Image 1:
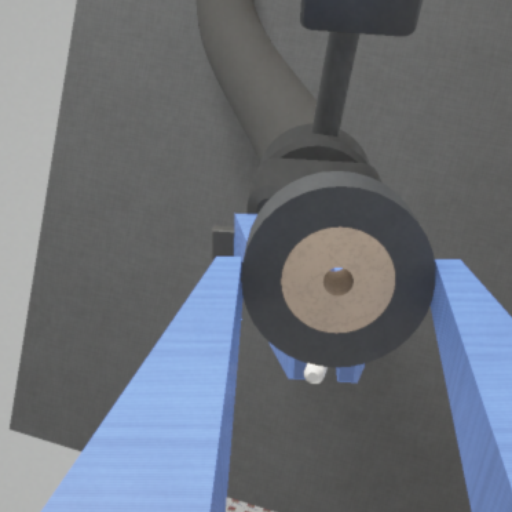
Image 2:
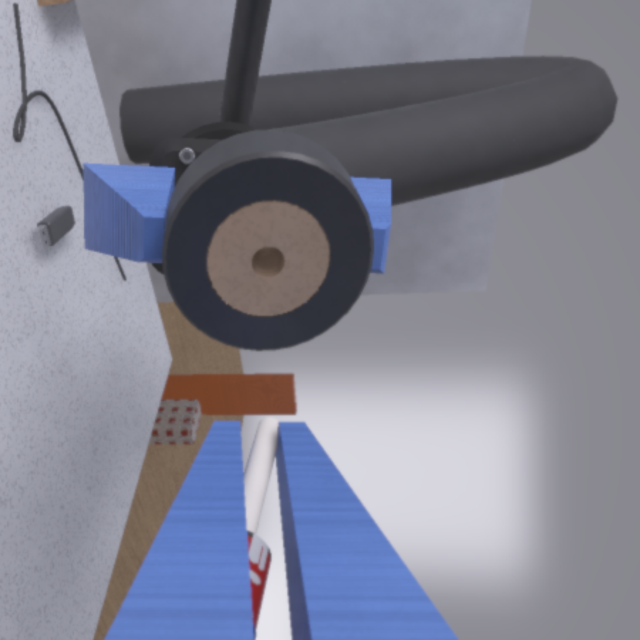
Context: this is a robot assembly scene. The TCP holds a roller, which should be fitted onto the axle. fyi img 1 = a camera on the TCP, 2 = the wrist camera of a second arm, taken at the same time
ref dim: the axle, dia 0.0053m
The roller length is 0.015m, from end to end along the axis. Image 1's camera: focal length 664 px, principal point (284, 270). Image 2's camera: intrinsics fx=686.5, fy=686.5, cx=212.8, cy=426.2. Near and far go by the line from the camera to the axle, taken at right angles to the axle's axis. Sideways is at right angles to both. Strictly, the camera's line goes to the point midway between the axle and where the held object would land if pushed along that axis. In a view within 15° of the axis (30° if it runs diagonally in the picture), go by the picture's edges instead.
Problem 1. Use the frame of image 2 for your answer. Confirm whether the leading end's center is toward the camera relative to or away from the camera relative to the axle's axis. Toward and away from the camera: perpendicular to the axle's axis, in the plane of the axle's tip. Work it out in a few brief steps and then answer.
Image 2: leading end at (268, 262), axle at (271, 423)
Image 1: leading end at (334, 258), axle at (312, 377)
Let g be the gap along the axis, d the offset away from image 2's camera, and s the offset to the right in image 2
s ≈ -10.9 mm
In image 2 it looks 30.5 mm out along the axis: 0.61 g - 0.79 d - 0.05 s = 30.5
In image 1 it looks -27.3 mm out along the axis: 0.53 g + 0.75 d + 0.4 s = -27.3
Solving: g = 5.0 mm, d = -34.1 mm
=> Toward
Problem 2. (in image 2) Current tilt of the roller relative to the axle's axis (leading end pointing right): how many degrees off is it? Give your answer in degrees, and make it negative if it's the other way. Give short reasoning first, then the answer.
Leading end at (268, 262)
10 mm back along its center line: (264, 241)
If it were straight, that would be at (276, 242)
The difference has a component of 11.4 px left
At about 4.81 px/mm, that's 11.4 / 4.81 = 2.4 mm
Its rear end leans asin(2.4 / 10) = 14° that way, so its leading end points right
=> 14
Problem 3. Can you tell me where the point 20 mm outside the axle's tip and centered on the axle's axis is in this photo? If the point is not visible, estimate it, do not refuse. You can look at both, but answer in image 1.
(294, 418)
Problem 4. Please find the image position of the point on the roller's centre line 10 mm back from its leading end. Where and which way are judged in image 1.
(336, 273)
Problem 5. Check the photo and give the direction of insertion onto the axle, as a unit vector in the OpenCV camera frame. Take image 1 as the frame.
[0.25, -0.34, 0.91]
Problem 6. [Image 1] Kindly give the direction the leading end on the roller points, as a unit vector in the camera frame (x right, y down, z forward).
[0.01, -0.36, 0.93]
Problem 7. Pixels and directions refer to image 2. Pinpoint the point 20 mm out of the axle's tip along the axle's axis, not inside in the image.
(284, 375)
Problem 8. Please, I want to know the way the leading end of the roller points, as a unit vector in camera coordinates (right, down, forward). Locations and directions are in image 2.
[0.02, 0.61, -0.79]
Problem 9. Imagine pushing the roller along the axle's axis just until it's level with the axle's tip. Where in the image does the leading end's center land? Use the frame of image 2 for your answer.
(263, 272)
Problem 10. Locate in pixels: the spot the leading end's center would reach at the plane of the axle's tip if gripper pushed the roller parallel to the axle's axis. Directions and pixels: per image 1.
(337, 251)
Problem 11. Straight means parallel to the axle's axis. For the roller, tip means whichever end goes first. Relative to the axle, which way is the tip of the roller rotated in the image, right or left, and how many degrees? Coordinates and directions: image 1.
Left, 13 degrees
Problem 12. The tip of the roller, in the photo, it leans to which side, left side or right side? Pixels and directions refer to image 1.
left
